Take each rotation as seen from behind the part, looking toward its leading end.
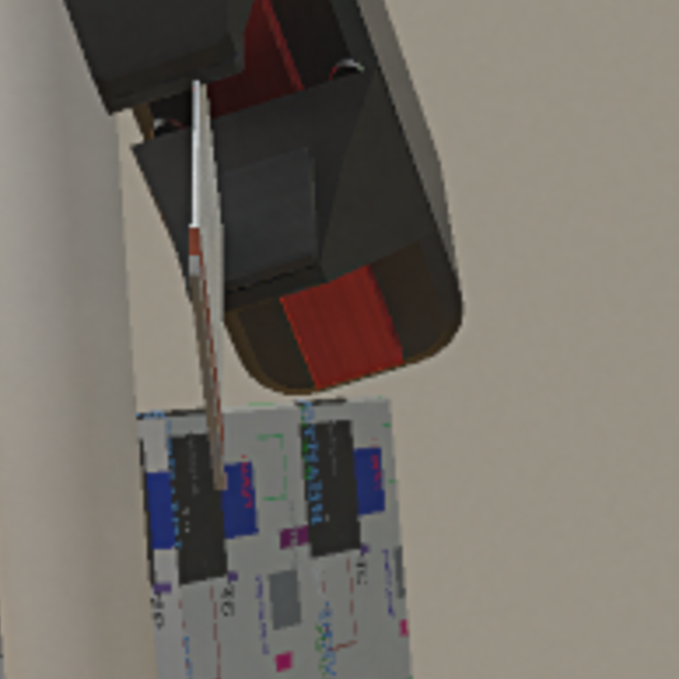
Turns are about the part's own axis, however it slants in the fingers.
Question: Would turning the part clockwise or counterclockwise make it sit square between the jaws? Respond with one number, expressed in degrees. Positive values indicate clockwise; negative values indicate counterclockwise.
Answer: 15
